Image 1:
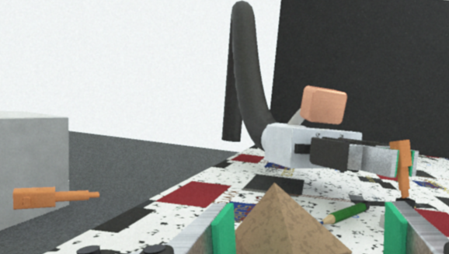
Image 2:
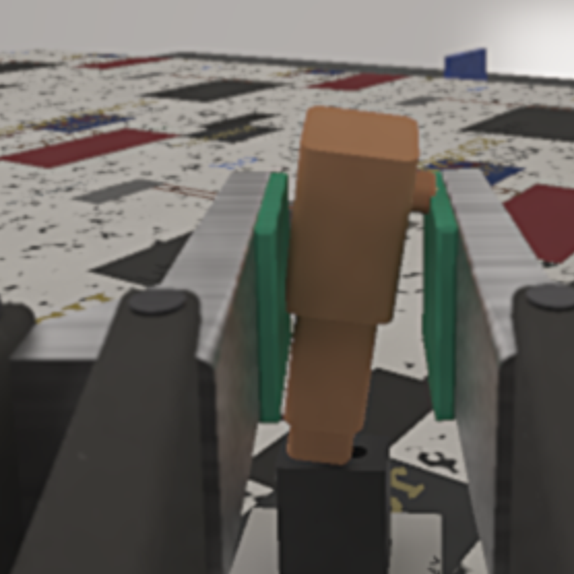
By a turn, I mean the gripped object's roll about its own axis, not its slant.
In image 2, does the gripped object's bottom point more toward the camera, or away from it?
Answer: away
